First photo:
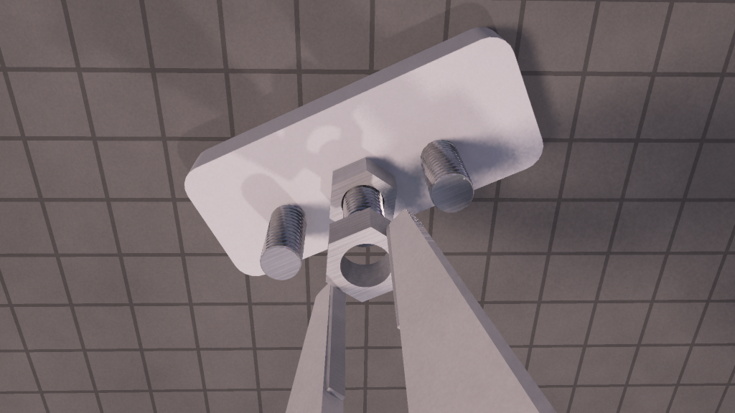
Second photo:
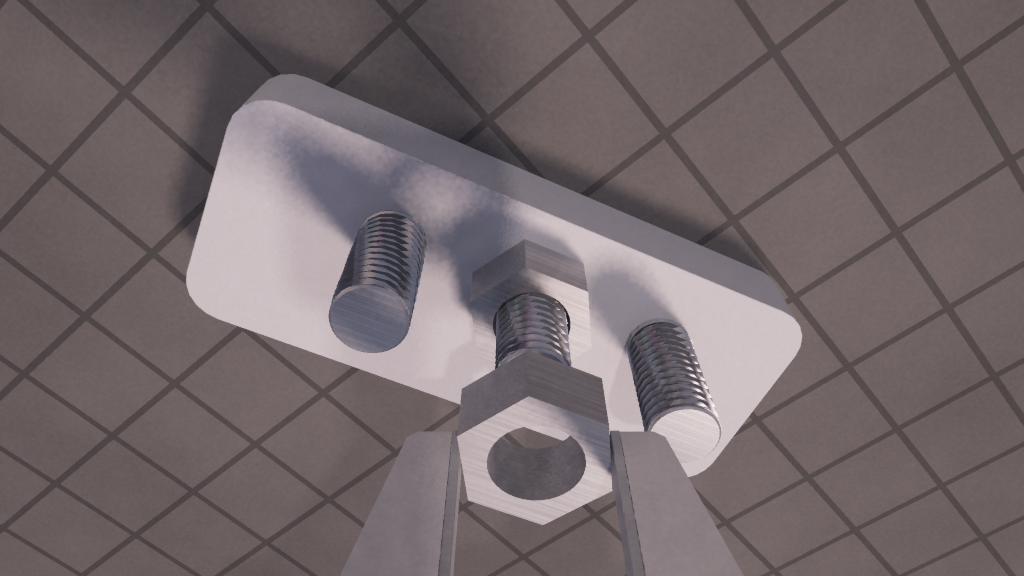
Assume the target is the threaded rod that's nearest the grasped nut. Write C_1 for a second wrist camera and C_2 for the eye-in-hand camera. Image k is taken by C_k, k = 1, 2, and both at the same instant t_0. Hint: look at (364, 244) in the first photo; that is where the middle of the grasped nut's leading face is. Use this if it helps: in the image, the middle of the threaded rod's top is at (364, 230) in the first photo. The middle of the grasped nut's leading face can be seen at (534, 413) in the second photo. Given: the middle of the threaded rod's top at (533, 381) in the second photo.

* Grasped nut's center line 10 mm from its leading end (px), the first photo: (366, 265)
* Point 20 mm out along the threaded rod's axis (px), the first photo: (366, 271)
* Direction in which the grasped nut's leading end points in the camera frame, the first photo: [-0.04, -0.46, 0.89]
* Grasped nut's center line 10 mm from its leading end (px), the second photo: (536, 463)
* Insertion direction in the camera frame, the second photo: [0.00, -0.50, 0.86]
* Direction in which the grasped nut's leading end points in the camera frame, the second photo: [0.01, -0.50, 0.87]
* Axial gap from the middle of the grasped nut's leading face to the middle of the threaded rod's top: 7.4 mm
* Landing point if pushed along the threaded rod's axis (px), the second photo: (533, 381)
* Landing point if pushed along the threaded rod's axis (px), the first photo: (364, 230)

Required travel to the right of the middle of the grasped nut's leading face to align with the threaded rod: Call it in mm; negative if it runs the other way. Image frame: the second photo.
0.0
